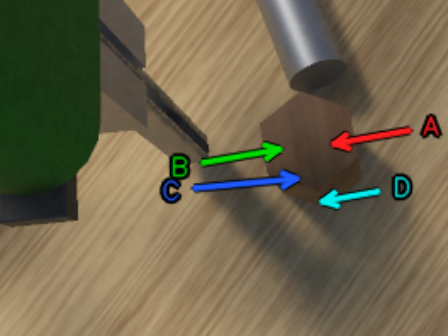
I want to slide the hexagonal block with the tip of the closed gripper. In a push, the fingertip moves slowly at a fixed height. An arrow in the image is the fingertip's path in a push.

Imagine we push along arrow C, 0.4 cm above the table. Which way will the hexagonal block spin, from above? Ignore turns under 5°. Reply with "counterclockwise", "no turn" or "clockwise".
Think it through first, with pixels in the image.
The push goes from (195, 188) to (296, 178).
In the image, it goes mostly right.
The center of mass is at (313, 152). Projected to the push's height, it's at (317, 161).
The push's line passes below the center of mass.
Pushing right, below the center of mass, turns it counterclockwise.
Answer: counterclockwise
